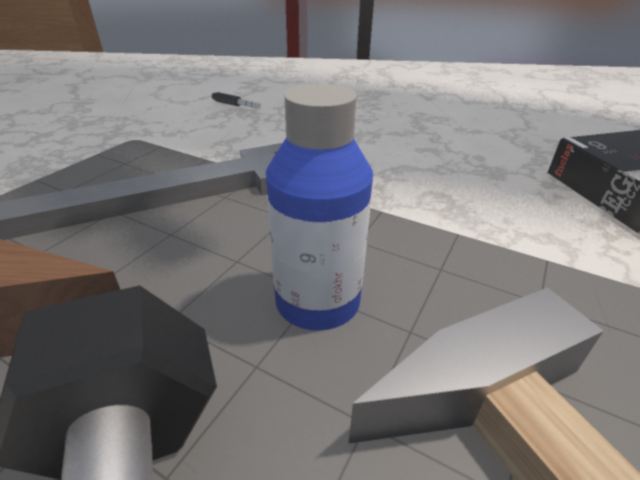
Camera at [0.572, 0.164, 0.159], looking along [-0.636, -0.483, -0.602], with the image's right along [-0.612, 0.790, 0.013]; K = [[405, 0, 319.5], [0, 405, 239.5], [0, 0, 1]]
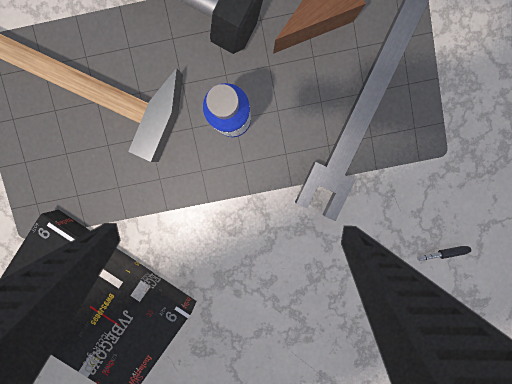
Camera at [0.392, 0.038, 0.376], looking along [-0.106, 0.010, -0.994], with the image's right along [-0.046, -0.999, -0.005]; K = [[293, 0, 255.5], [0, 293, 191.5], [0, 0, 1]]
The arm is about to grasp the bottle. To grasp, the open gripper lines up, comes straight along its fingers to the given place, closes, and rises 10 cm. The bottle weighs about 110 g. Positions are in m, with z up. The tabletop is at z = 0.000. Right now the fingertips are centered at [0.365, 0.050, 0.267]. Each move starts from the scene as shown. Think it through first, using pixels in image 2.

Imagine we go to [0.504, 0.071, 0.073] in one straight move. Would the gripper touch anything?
Path of the gripper's tip: [230, 233] to [219, 48]
Height above the table: 0.267 m to 0.073 m
Nothing is in the way.
Answer: No.

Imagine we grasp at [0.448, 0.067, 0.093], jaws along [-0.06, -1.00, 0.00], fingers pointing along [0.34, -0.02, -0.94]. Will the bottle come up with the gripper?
Open fingertips: [179, 102] and [269, 103]
Their height above the table: 0.093 m
Way in: clear.
The fingers overlap it by 0.020 m from their tips.
Width at the pads: 0.028 m
Once gripped, the pads press on it head-on.
Weight: about 110 g
Center of mass: [229, 112]
The pads can hold that.
Answer: Yes

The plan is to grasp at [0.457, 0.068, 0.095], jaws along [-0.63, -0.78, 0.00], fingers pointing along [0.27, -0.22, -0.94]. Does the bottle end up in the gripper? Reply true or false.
Open fingertips: [184, 63] and [258, 119]
Their height above the table: 0.095 m
Way in: clear.
The fingers overlap it by 0.018 m from their tips.
Width at the pads: 0.029 m
Once gripped, the pads press on it about 20° from head-on.
Weight: about 110 g
Center of mass: [229, 112]
The pads can hold that.
Answer: true

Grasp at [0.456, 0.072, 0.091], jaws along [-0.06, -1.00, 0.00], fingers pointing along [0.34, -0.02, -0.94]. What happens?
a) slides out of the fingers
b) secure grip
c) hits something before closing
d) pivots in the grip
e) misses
Open fingertips: [174, 93] and [264, 94]
Their height above the table: 0.091 m
Way in: clear.
The fingers overlap it by 0.022 m from their tips.
Width at the pads: 0.029 m
Once gripped, the pads press on it about 20° from head-on.
Weight: about 110 g
Center of mass: [229, 112]
The pads can hold that.
Answer: b

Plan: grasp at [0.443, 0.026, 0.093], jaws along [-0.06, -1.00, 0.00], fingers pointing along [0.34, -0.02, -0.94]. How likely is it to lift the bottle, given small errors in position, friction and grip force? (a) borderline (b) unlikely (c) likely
Open fingertips: [222, 105] and [312, 106]
Their height above the table: 0.093 m
Way in: a finger hits the bottle at [220, 113].
Answer: b

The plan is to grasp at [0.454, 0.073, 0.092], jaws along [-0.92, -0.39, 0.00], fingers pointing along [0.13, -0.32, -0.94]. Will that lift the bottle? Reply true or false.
Open fingertips: [197, 53] and [237, 137]
Their height above the table: 0.092 m
Way in: clear.
The fingers overlap it by 0.021 m from their tips.
Width at the pads: 0.030 m
Once gripped, the pads press on it about 30° from head-on.
Weight: about 110 g
Center of mass: [229, 112]
The pads can hold that.
Answer: true

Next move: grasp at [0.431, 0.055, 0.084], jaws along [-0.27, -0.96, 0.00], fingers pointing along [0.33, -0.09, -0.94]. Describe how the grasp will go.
Open fingertips: [195, 110] and [280, 131]
Their height above the table: 0.084 m
Way in: clear.
The fingers overlap it by 0.019 m from their tips.
They meet a corner or a slope.
That's too steep for friction to hold.
Answer: It slips out of the fingers as they lift.
